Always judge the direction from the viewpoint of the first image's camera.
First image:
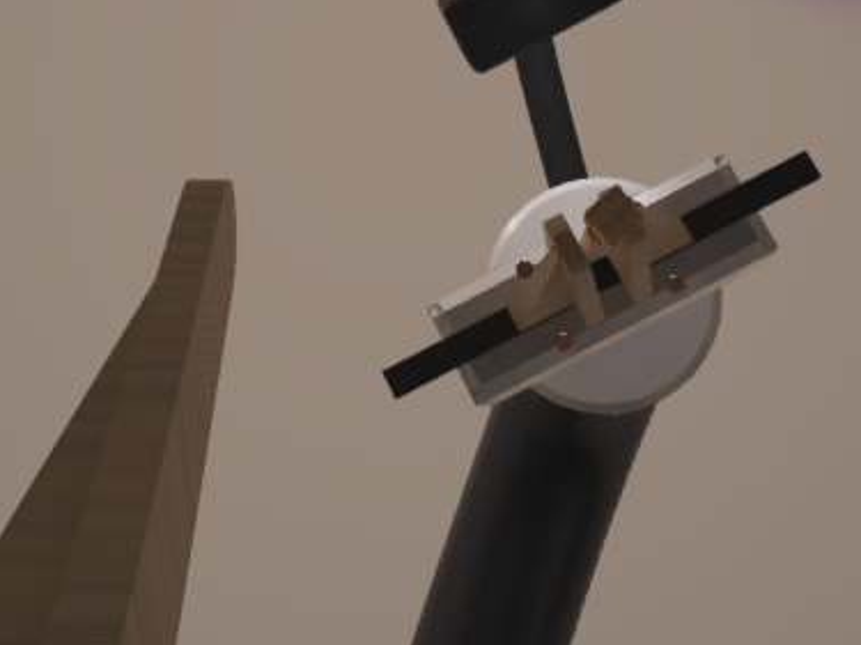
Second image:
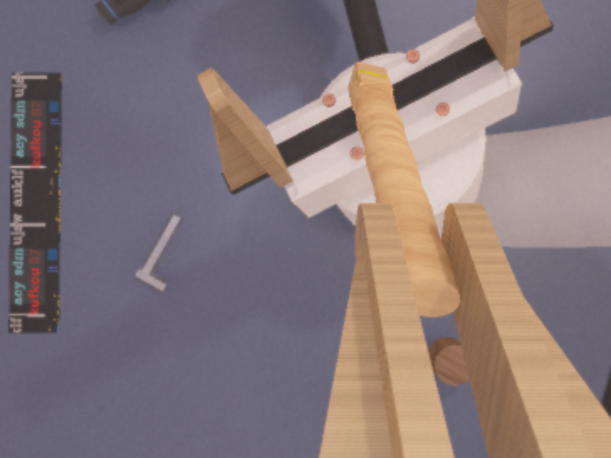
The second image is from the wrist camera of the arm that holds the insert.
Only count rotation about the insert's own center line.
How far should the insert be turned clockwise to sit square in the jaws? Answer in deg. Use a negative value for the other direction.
14
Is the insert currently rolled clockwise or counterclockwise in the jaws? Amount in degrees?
14° counterclockwise
